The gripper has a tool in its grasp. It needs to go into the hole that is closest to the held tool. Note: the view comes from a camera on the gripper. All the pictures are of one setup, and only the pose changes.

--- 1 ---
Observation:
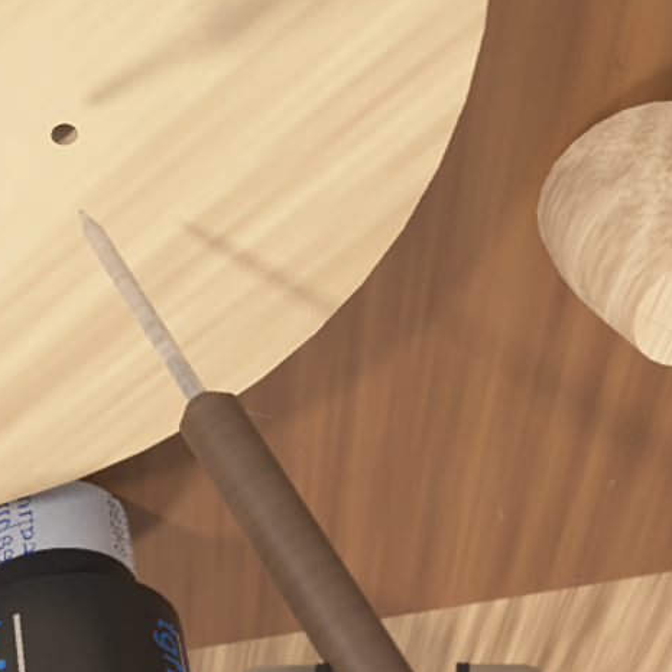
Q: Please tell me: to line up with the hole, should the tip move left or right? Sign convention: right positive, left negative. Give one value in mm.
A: -0.3
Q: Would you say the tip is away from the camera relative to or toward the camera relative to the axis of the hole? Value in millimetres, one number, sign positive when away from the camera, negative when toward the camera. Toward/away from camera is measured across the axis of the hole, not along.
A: +2.6
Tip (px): (80, 210)

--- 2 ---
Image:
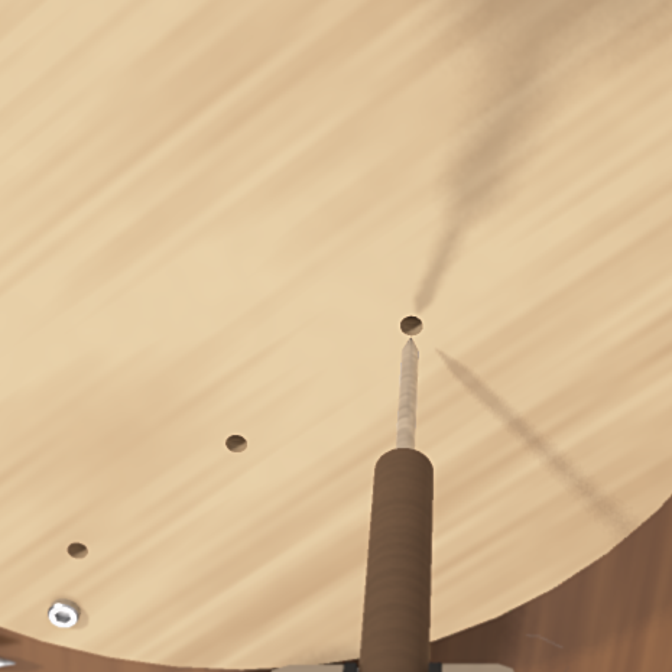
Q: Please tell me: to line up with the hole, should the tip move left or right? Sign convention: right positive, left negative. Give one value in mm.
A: 0.0
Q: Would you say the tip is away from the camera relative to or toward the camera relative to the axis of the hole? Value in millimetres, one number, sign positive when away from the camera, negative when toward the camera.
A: 0.0
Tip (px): (410, 338)

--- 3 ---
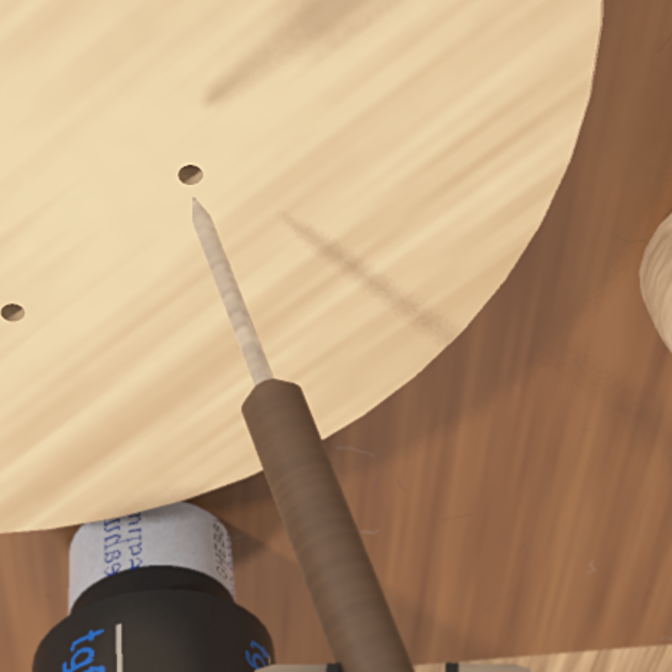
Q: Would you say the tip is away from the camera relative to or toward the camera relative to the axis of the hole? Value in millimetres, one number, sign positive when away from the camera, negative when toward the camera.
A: -4.1
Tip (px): (193, 197)

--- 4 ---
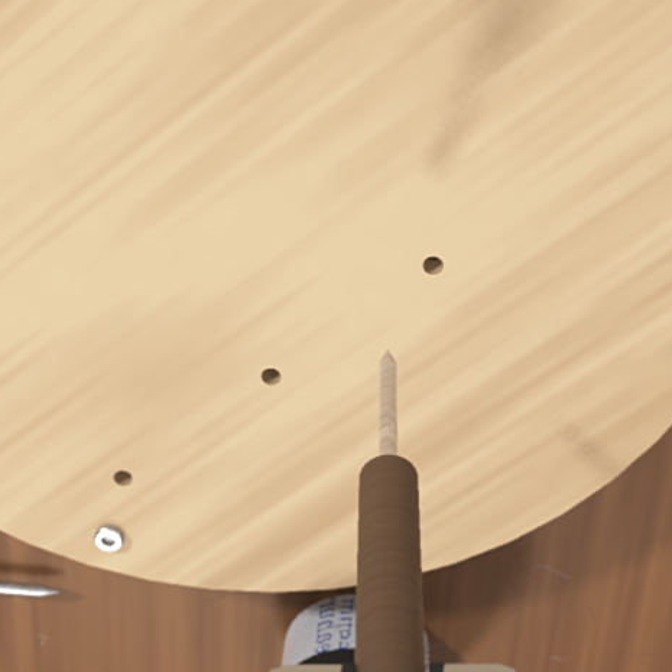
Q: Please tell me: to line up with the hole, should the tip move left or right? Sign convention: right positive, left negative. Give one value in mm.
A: +5.6
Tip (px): (387, 351)

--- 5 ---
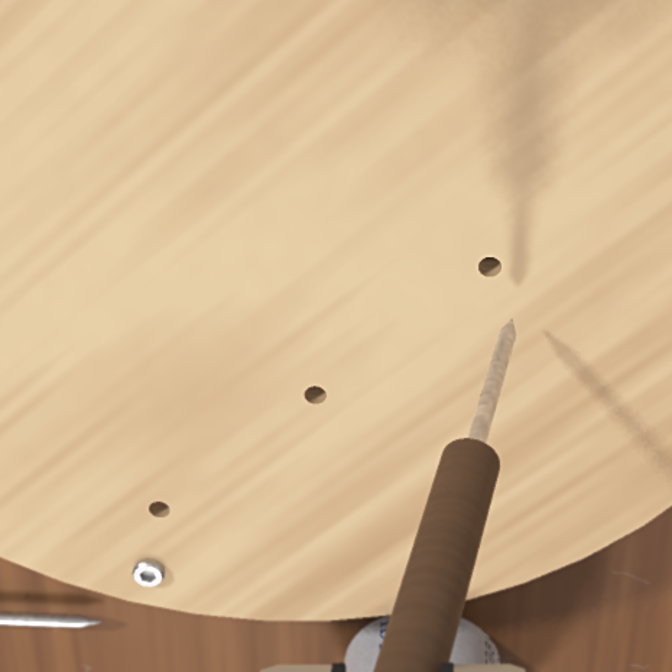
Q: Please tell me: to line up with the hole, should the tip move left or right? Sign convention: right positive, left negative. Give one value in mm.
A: -2.5
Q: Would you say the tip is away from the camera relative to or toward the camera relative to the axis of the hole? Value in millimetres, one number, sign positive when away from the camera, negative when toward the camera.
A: +5.4
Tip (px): (511, 319)

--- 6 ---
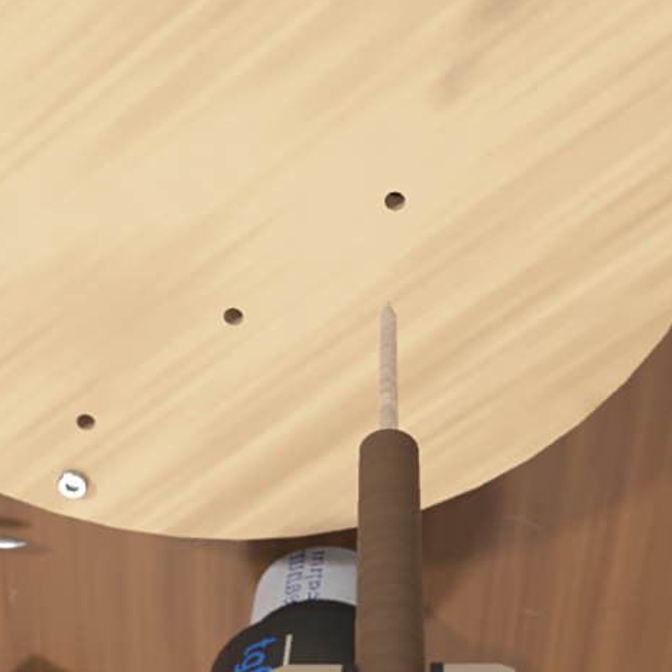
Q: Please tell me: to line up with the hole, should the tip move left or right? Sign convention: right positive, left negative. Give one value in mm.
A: -0.1
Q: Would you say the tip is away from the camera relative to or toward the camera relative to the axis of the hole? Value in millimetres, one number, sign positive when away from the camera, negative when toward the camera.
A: +1.4
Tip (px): (388, 302)

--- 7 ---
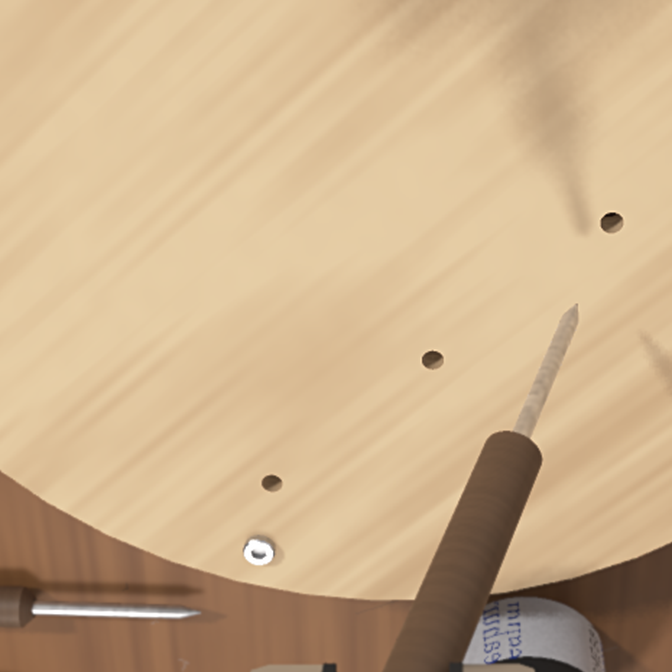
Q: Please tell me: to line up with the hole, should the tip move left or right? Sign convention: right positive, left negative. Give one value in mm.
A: +6.0
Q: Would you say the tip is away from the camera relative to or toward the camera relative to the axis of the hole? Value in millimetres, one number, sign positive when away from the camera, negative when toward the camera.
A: +5.9
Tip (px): (576, 304)
